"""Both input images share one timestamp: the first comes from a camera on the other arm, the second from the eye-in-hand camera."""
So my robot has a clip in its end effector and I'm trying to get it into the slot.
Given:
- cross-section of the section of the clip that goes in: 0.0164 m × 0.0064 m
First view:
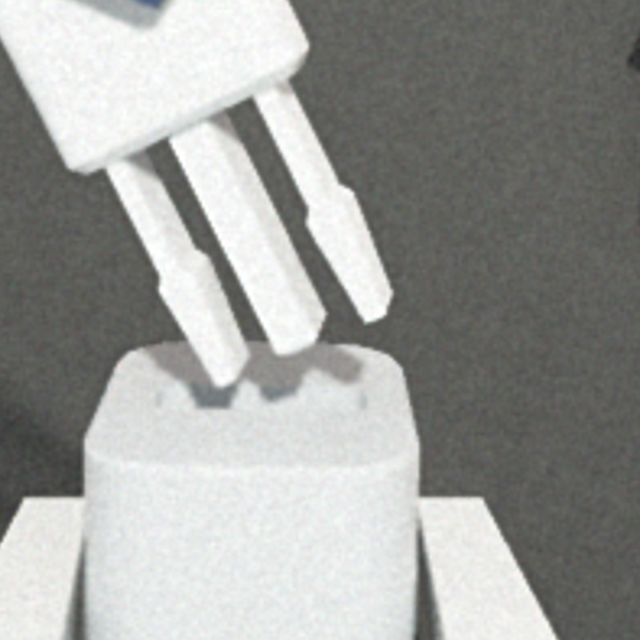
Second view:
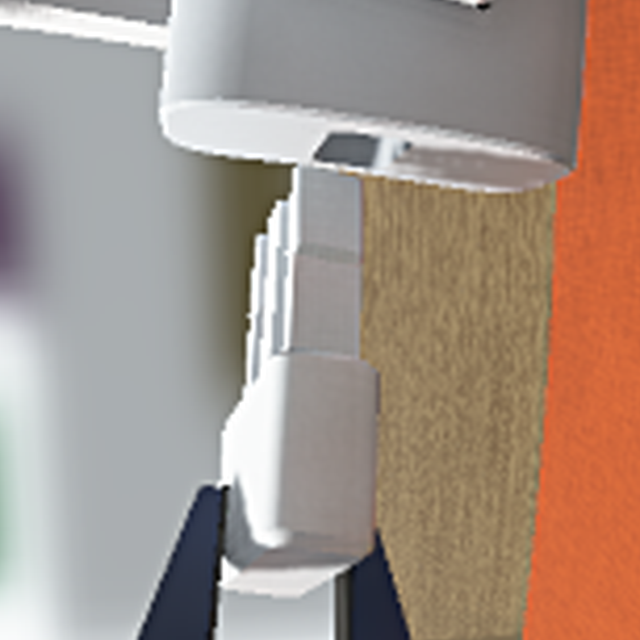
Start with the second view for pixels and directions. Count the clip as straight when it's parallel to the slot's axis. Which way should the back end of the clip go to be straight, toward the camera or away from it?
Away from the camera, by 27°.

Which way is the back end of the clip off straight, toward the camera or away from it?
Toward the camera, by 27°.

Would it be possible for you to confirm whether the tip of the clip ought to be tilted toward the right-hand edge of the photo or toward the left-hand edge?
It ought to be tilted toward the right-hand edge.

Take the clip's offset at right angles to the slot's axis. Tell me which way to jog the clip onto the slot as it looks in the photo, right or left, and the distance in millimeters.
Right, 4.3 millimeters

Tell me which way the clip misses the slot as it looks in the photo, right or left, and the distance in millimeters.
Left, 4.3 millimeters

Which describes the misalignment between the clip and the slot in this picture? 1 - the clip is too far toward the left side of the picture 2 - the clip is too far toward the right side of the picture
1

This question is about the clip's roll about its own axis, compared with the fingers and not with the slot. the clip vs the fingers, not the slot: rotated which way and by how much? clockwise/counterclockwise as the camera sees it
clockwise, 9°

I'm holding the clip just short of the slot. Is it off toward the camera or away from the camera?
It's off away from the camera.

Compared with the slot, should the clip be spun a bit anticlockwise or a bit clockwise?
anticlockwise

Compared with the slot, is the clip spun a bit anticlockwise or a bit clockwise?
clockwise
